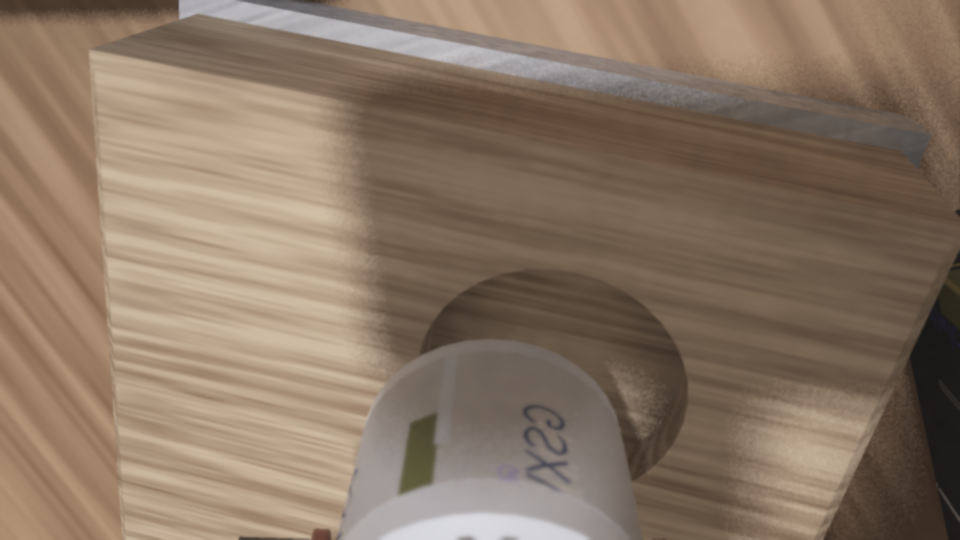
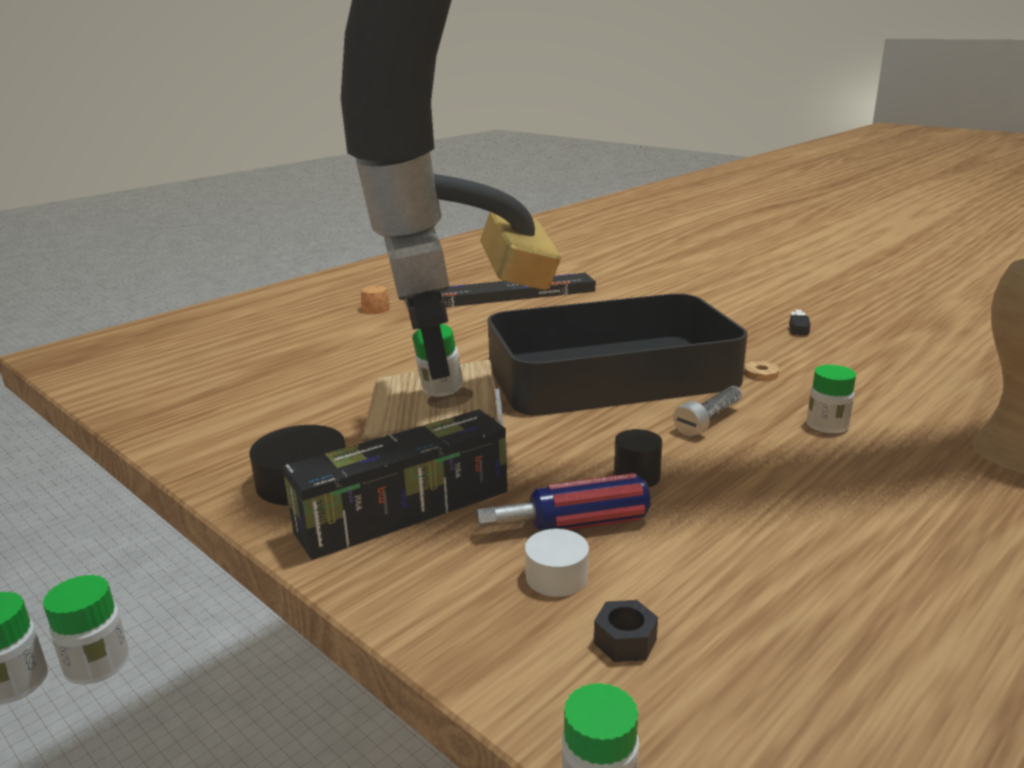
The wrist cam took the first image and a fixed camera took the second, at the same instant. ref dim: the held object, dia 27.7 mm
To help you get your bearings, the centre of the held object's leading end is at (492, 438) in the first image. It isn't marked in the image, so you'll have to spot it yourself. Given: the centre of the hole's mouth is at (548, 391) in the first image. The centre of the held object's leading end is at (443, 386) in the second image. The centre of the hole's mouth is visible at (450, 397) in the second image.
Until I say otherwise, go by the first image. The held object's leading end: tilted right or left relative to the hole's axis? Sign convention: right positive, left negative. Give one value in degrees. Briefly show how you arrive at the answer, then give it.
Leading end at (492, 438)
10 mm back along its center line: (490, 500)
If it were straight, that would be at (475, 499)
The difference has a component of 15.3 px right
At about 10.11 px/mm, that's 15.3 / 10.11 = 1.5 mm
Its back end leans asin(1.5 / 10) = 9° that way, so its leading end points left
Final answer: -9
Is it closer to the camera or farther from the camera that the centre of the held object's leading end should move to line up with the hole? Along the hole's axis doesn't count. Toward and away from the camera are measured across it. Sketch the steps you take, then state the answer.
The first image: leading end at (492, 438), hole at (548, 391)
The second image: leading end at (443, 386), hole at (450, 397)
Let g be the gap along the axis, d the offset away from the first image's camera, and s the offset to the right in the first image
s ≈ -5.0 mm
In the first image it looks 6.2 mm out along the axis: 0.57 g + 0.82 d + 0.04 s = 6.2
In the second image it looks 7.9 mm out along the axis: 0.91 g + 0.05 d - 0.41 s = 7.9
Solving: g = 6.2 mm, d = 3.5 mm
Final answer: Closer
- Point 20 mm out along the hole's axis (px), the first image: (525, 511)
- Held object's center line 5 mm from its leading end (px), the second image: (442, 380)
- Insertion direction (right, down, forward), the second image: [0.16, 0.89, 0.42]
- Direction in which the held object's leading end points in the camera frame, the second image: [0.13, 0.82, 0.55]
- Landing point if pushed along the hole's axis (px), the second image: (445, 395)
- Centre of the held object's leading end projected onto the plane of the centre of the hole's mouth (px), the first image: (500, 405)
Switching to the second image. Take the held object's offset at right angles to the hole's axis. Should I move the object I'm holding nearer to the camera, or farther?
I should move it nearer.
